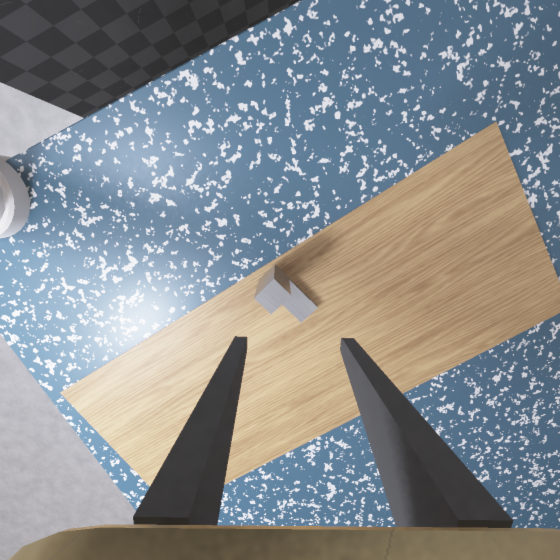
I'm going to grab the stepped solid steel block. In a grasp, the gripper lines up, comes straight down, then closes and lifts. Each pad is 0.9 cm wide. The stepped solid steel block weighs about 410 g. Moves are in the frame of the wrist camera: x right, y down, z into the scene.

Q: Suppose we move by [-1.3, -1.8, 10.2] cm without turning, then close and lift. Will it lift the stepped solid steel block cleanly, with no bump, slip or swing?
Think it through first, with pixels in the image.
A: Open fingertips: [245, 299] and [303, 300]
Their height above the table: 7.0 cm
Way in: clear.
Between the pads: nothing. They close 0.3 cm short of it.
Answer: No.
